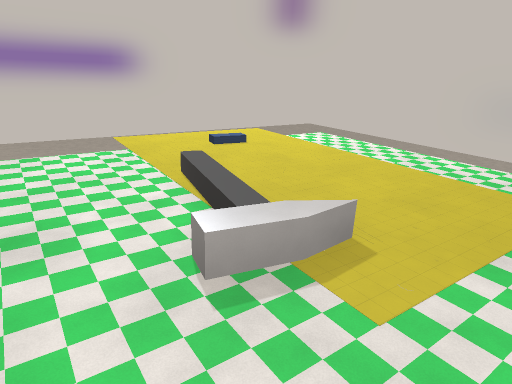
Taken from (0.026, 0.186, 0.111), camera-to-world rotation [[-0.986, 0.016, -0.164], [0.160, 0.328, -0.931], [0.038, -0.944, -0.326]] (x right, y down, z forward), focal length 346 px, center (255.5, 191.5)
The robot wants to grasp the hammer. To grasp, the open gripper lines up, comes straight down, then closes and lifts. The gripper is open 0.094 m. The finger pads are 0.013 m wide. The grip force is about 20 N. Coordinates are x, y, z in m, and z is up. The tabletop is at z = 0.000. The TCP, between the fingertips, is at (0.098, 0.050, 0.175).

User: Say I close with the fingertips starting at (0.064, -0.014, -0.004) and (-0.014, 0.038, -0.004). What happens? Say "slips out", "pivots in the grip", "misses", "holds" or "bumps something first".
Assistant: bumps something first
